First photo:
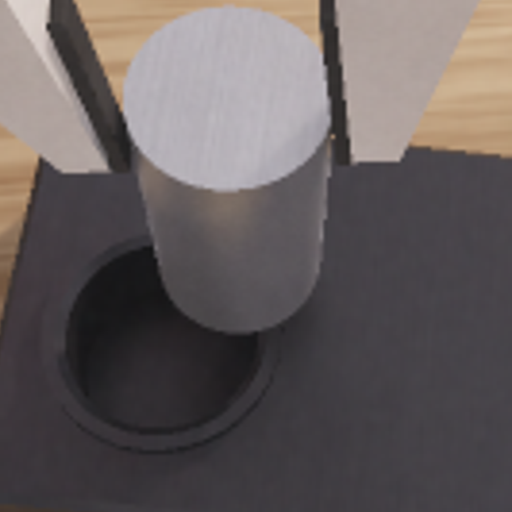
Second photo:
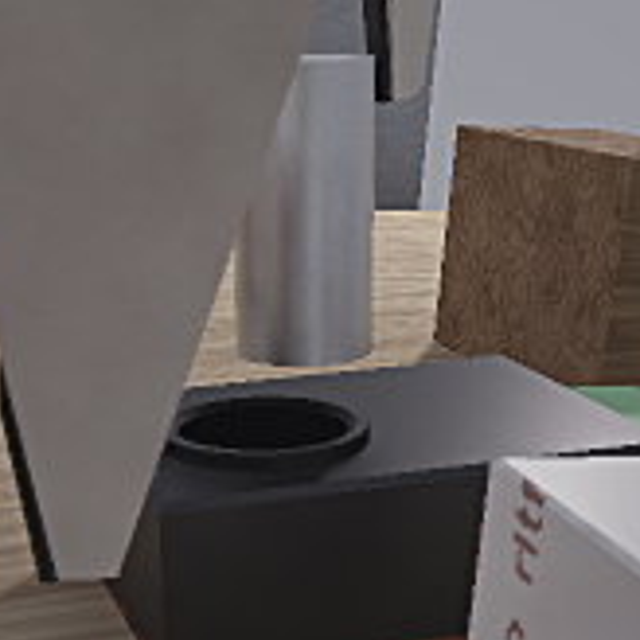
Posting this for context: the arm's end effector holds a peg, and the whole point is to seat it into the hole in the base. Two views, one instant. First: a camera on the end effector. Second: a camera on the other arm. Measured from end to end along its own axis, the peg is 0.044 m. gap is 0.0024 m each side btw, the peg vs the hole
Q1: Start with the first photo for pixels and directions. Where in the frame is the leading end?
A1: [240, 256]

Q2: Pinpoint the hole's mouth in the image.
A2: [162, 330]

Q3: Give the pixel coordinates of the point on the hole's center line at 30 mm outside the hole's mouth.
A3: [138, 248]

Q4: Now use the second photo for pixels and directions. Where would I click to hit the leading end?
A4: [303, 351]

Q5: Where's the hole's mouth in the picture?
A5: [263, 421]

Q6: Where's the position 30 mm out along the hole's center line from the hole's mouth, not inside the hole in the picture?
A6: [260, 221]

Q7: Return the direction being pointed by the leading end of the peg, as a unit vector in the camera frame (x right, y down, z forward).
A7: [0.03, 0.93, 0.37]

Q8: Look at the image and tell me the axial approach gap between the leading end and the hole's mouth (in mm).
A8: 8.1 mm

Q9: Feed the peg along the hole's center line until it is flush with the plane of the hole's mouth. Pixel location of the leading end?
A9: [304, 400]

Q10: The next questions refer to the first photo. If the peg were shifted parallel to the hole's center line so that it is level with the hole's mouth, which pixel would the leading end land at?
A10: [242, 277]

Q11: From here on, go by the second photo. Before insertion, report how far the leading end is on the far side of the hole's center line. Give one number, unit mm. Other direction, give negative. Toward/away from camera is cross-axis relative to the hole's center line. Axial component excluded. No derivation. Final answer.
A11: 11.3

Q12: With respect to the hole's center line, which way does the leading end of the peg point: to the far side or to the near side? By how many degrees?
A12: Near side, 1°
